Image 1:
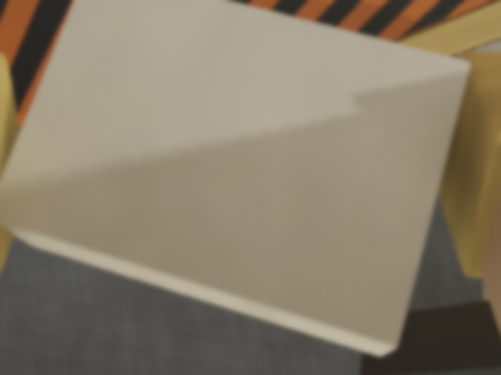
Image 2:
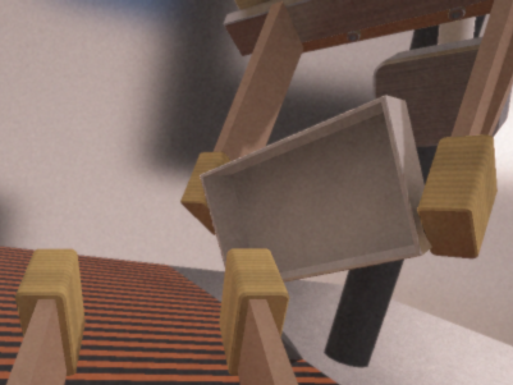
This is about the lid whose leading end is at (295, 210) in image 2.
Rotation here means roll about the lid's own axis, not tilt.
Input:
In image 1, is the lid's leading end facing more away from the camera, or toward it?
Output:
Away

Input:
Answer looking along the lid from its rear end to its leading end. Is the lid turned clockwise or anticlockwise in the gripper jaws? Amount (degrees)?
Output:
Clockwise, 18 degrees
